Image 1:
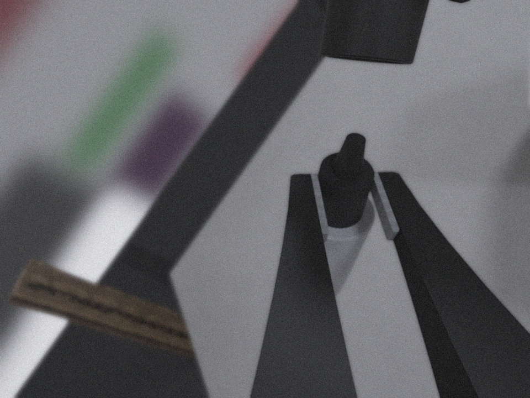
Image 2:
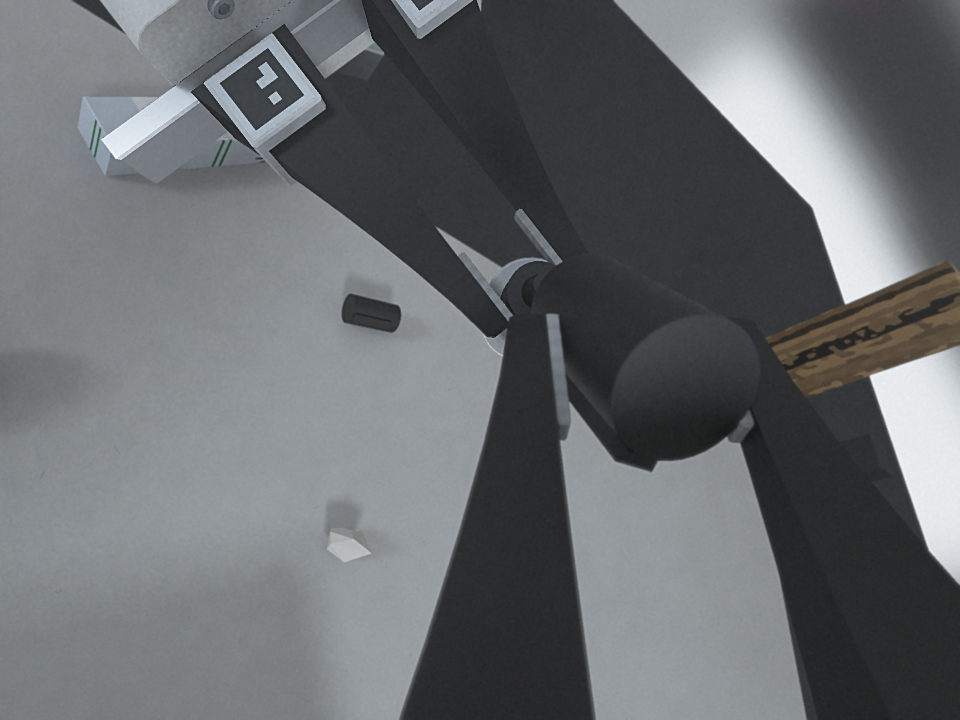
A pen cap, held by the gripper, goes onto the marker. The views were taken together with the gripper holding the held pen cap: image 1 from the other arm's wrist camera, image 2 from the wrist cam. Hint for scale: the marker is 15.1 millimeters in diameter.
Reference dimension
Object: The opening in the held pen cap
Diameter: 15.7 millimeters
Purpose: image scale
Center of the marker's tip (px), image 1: (356, 139)
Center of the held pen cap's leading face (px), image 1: (364, 60)
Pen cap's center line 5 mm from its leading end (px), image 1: (369, 33)
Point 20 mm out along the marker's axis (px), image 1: (381, 49)
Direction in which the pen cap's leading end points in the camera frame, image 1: [-0.10, 0.91, 0.40]
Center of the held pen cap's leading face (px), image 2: (583, 308)
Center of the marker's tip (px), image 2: (545, 283)
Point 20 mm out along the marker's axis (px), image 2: (561, 260)
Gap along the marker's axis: 14.0 mm
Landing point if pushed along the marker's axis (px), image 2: (569, 318)
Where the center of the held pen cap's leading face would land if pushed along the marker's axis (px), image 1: (350, 116)
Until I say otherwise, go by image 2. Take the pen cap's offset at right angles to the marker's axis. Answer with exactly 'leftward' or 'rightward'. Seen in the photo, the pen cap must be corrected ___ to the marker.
leftward
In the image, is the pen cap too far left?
No
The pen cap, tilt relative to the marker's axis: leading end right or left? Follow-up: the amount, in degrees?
11° left
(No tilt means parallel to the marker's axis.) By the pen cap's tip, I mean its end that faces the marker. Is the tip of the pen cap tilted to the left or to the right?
The tip is tilted to the left.
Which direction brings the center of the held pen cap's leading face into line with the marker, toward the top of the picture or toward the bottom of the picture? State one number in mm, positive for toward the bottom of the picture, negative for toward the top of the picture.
-6.8
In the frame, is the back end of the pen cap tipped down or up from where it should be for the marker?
down
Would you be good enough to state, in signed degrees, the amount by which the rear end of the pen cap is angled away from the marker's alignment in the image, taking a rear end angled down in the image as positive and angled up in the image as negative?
+25°
